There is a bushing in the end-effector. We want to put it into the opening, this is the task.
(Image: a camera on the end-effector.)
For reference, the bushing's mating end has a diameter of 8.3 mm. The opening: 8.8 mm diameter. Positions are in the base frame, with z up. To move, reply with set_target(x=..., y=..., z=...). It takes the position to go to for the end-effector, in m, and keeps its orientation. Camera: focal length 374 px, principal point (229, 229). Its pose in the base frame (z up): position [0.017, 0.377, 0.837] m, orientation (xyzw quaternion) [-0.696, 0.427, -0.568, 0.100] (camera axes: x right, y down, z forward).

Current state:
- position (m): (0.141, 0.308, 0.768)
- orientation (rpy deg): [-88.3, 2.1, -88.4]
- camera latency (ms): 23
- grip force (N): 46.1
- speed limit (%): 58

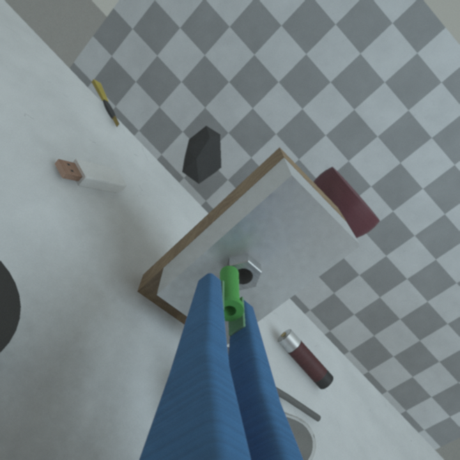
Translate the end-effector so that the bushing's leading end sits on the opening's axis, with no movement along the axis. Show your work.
Now at (0.141, 0.308, 0.768)
Move by (0.000, -0.006, 0.003)
x: 0.141 + 0.000 = 0.141
y: 0.308 - 0.006 = 0.302
z: 0.768 + 0.003 = 0.771
Answer: set_target(x=0.141, y=0.302, z=0.771)
